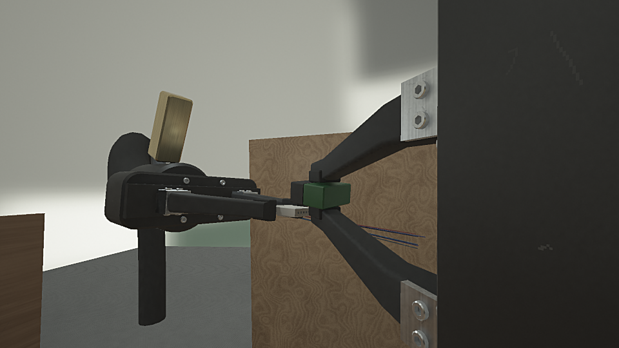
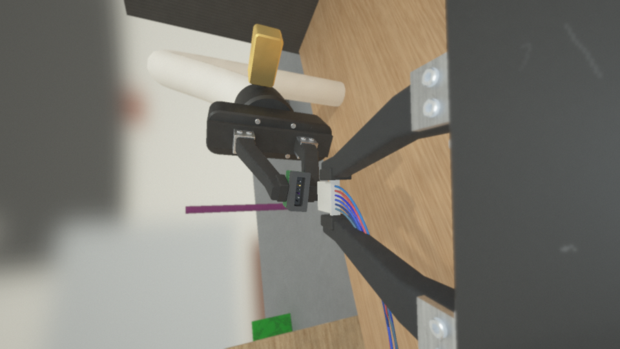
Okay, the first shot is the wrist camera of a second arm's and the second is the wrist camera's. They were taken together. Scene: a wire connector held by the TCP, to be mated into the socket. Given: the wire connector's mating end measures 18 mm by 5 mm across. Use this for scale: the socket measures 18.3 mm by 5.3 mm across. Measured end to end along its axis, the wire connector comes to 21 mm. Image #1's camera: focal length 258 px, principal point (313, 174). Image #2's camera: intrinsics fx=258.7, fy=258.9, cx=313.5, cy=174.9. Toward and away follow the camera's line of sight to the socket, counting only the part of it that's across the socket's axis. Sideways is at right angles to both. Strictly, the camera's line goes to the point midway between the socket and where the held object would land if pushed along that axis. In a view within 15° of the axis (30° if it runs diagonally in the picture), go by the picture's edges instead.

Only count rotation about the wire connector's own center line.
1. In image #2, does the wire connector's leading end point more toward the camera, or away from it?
Away
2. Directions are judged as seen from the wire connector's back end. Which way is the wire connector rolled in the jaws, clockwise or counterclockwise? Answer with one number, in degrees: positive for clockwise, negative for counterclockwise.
0
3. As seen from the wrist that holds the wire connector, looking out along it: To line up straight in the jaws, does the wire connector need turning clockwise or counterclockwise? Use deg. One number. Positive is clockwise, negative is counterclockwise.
0
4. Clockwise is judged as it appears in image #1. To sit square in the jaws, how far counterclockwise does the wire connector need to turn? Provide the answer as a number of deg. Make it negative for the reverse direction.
0
